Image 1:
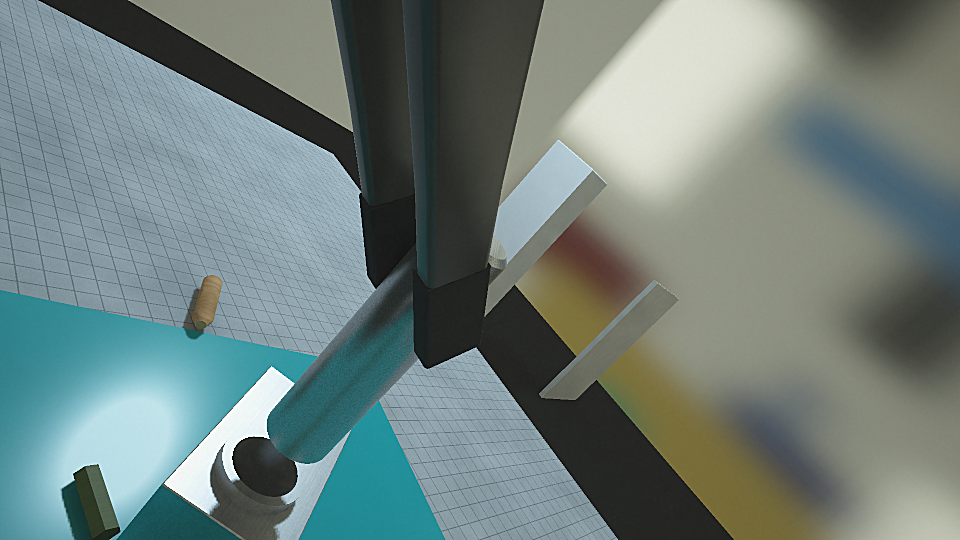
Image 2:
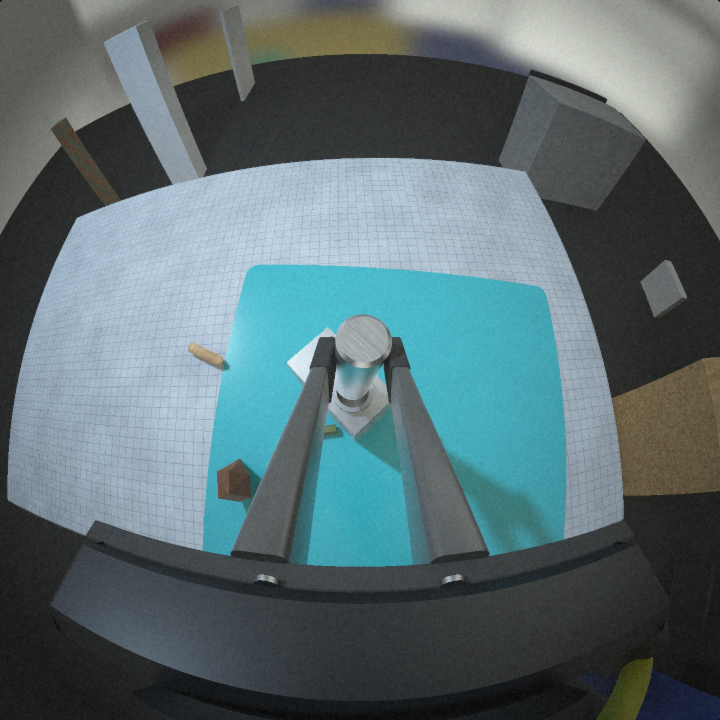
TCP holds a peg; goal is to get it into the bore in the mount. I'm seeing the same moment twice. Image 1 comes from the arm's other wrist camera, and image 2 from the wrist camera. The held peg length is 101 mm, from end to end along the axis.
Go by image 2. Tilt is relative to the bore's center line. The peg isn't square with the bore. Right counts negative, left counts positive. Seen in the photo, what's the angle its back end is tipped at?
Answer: -4.2°
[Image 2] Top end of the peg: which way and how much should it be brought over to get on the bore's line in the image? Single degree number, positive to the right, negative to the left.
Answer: -4.2°
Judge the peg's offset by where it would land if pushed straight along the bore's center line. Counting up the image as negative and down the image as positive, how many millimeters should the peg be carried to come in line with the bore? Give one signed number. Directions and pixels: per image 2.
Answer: +1.8 mm
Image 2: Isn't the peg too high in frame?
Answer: Yes
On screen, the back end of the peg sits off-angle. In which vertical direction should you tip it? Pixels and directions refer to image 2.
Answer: Up
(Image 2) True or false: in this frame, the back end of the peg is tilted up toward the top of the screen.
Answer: False
